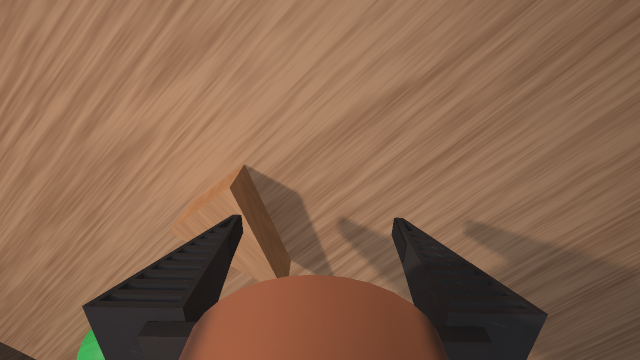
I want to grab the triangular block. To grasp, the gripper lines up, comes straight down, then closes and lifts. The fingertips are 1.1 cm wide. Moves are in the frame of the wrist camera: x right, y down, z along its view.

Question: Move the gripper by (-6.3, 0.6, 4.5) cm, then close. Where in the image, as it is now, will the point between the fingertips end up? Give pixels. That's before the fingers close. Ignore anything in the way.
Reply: (223, 224)

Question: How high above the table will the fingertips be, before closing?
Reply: 1.5 cm

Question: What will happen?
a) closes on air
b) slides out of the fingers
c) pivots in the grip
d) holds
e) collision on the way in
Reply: d

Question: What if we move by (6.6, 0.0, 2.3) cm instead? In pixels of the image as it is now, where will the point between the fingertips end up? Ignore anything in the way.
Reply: (431, 219)

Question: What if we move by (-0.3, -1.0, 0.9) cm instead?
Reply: (311, 204)

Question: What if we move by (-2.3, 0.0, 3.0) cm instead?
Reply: (280, 217)

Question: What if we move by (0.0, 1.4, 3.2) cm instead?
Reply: (318, 239)
